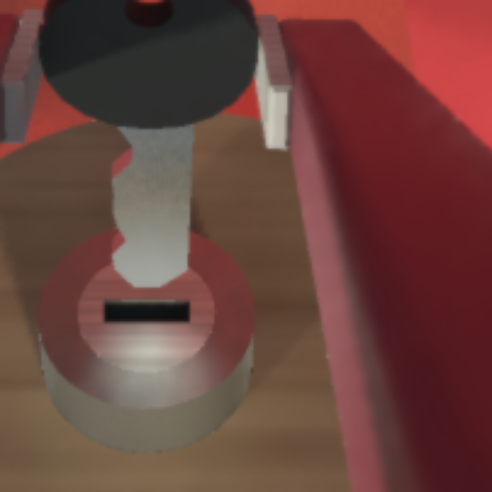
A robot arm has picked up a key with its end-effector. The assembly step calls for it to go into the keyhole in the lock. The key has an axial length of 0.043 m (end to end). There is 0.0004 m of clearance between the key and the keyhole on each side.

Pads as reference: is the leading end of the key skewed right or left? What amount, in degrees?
0.0°

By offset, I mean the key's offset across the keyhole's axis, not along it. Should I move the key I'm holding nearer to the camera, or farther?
I should move it nearer.

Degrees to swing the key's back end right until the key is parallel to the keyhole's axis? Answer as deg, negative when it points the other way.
-1.1

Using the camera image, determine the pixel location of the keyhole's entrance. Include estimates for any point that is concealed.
(146, 311)

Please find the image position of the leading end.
(146, 279)

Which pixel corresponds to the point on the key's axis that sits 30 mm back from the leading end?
(148, 75)

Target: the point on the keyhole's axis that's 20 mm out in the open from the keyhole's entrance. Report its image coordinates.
(143, 189)

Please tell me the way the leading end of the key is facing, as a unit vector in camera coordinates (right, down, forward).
[-0.02, 0.70, 0.71]

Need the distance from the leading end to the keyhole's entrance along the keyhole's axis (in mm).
4.2 mm

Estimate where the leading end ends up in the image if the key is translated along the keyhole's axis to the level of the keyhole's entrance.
(147, 302)

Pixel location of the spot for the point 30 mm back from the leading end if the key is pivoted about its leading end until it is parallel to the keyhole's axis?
(141, 76)
